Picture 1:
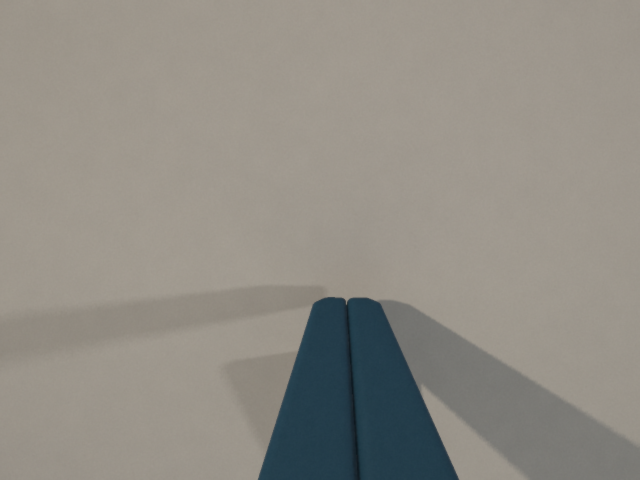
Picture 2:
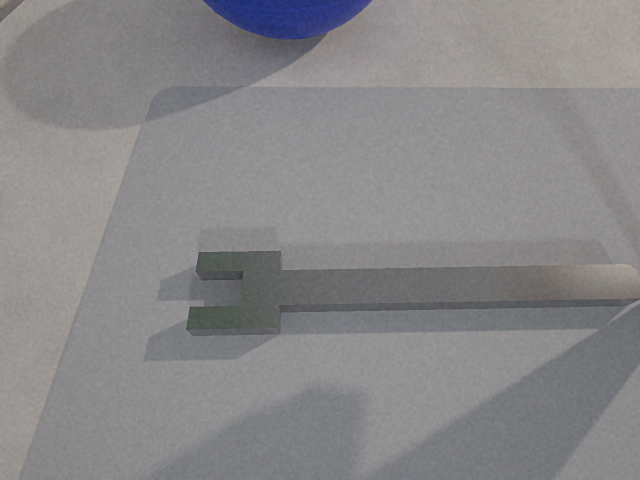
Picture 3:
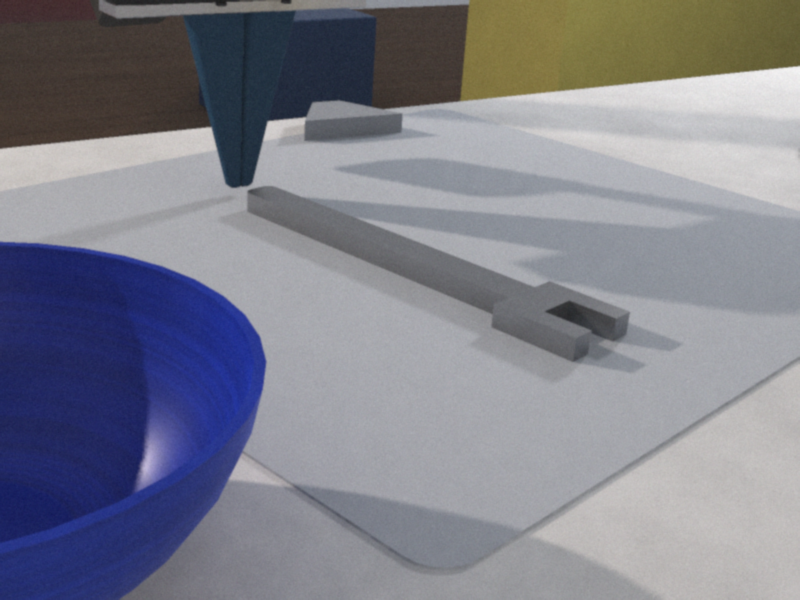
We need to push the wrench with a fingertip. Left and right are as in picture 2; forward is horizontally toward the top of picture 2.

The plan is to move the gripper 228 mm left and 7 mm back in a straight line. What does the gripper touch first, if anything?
The wrench
